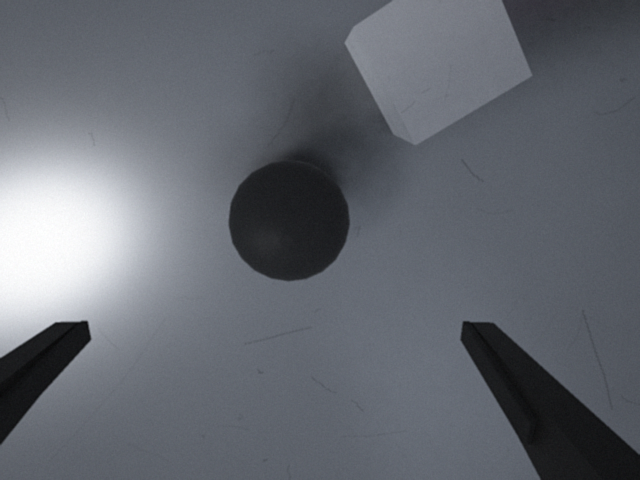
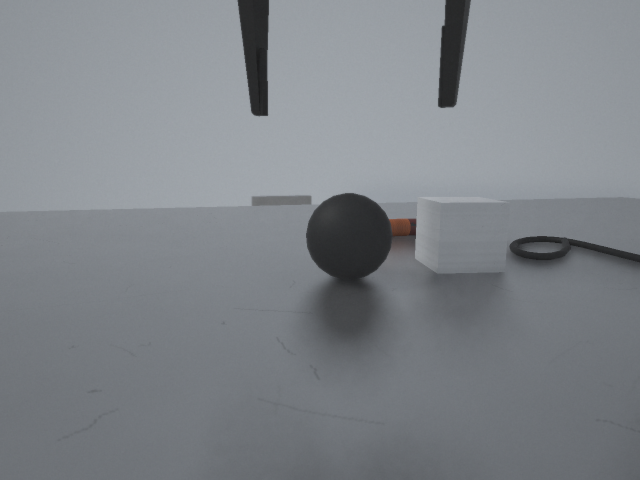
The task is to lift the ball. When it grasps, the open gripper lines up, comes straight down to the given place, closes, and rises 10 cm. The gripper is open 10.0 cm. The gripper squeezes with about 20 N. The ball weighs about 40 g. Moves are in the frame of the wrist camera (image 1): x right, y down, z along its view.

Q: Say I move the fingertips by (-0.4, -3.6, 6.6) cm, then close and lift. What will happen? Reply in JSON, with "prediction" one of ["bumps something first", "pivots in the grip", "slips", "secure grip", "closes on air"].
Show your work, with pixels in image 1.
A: Open fingertips: (166, 211) and (399, 212)
Their height above the table: 2.0 cm
Way in: clear.
The fingers overlap it by 3.0 cm from their tips.
Width at the pads: 5.0 cm
Once gripped, the pads press on it head-on.
Weight: about 40 g
Center of mass: (289, 221), 0.3 cm horizontally from the middle of where it's gripped
The pads can hold that.
Answer: {"prediction": "secure grip"}
